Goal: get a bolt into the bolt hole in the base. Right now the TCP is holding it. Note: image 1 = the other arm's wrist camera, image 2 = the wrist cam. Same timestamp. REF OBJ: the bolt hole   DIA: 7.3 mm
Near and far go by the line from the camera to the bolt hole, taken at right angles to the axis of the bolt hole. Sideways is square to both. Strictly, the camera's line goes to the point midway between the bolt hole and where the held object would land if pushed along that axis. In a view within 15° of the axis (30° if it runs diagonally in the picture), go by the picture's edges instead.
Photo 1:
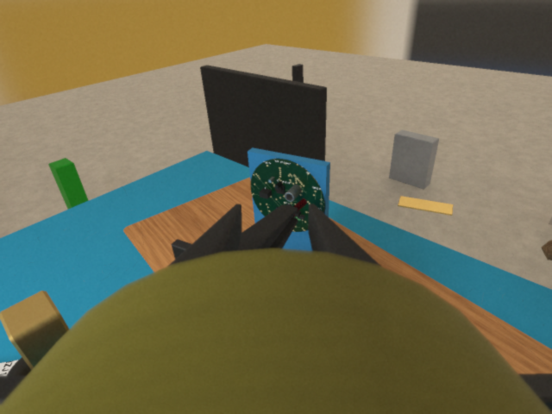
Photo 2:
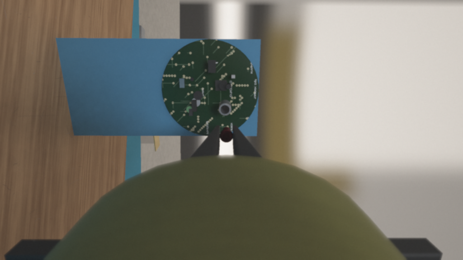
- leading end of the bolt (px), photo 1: (304, 201)
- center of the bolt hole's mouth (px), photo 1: (289, 197)
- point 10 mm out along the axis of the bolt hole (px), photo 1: (284, 202)
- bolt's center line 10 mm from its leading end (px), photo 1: (298, 206)
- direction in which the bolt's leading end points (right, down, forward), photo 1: [0.59, -0.46, 0.66]
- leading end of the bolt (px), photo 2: (226, 130)
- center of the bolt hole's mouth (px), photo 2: (224, 109)
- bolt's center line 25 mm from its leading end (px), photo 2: (226, 135)
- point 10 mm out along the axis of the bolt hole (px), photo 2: (224, 112)
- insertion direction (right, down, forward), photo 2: [-0.01, -0.29, 0.96]
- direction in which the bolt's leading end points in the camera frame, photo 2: [-0.01, -0.15, 0.99]
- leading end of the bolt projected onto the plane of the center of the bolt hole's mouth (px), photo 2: (226, 129)
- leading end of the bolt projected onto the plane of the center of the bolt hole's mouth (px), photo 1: (305, 200)
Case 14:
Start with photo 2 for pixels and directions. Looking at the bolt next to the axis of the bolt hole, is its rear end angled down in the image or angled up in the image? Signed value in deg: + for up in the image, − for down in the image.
8
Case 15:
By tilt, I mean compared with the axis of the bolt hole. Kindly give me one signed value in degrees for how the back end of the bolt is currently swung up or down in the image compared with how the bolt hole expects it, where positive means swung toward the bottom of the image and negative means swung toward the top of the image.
-8°
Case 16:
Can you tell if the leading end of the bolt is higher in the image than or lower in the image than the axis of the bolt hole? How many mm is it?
lower, 17 mm
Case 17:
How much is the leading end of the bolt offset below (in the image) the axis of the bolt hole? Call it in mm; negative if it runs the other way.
17
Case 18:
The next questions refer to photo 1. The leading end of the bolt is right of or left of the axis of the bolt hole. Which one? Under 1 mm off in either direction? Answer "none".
right
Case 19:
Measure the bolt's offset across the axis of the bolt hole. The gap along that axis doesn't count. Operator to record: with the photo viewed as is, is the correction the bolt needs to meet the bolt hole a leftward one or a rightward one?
Leftward
